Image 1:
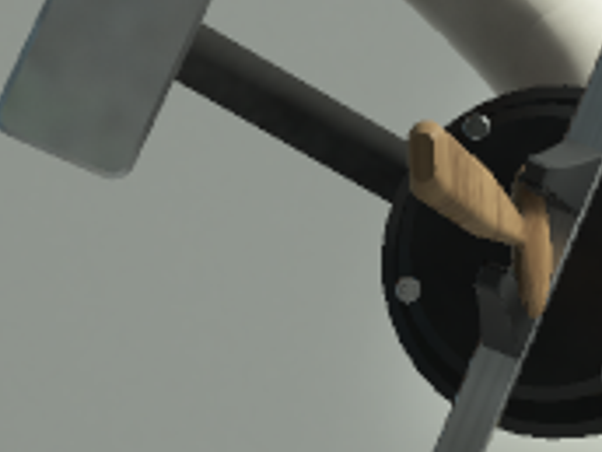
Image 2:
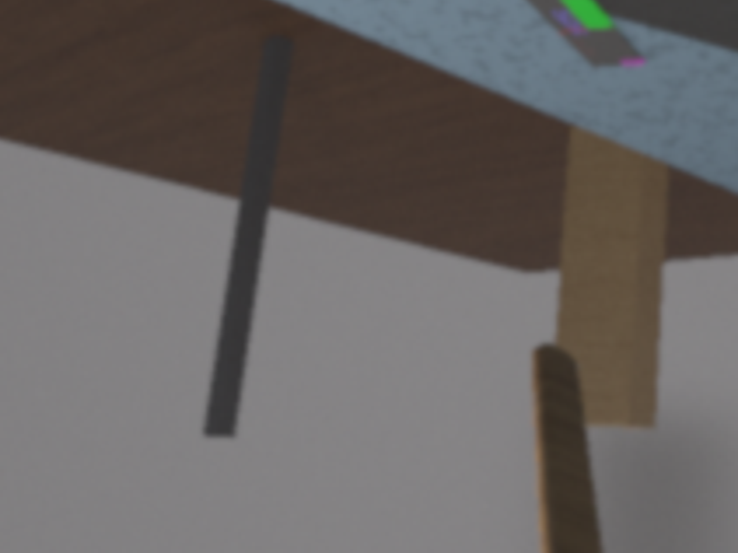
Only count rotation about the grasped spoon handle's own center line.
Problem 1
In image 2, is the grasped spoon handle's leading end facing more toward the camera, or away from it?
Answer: Away
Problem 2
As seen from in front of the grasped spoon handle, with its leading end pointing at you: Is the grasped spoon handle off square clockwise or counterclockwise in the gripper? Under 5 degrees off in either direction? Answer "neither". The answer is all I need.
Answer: Counterclockwise
